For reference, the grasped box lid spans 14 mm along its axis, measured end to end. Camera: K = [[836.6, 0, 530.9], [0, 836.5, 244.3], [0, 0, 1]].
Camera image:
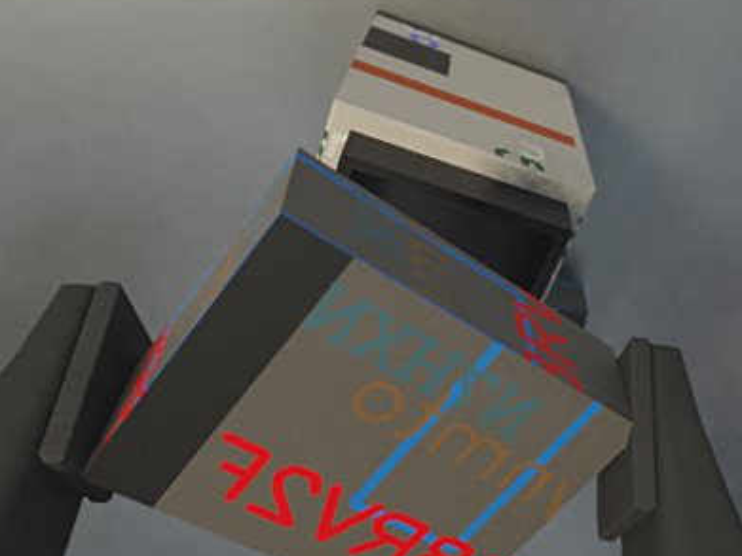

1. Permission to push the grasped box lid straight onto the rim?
Not yet. Tilt the grasped box lid's back end 5 degrees left, pivoting on its leading end. Twist it 18 degrees counterclockwise, as seen from its back end. Move the grasped box lid 4.7 mm right and 6.0 mm away from the camera. Then slide it straight on.

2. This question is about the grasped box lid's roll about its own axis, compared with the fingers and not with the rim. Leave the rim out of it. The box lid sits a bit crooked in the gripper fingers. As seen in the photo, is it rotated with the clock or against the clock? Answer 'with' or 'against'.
with

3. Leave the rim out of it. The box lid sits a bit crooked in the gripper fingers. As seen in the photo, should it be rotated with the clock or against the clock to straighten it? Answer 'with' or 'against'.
against

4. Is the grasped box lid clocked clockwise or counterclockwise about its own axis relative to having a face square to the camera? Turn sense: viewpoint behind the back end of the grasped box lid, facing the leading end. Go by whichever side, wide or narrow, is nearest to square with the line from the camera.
clockwise
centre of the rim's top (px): (430, 272)
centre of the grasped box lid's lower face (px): (376, 363)
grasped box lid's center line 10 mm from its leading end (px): (374, 426)
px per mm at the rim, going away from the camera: 6.1
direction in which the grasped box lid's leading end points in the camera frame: [-0.13, -0.48, 0.87]
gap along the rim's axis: 30.7 mm
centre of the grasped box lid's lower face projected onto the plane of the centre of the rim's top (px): (402, 229)
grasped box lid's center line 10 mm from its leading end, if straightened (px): (364, 426)
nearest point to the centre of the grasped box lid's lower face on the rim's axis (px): (414, 413)
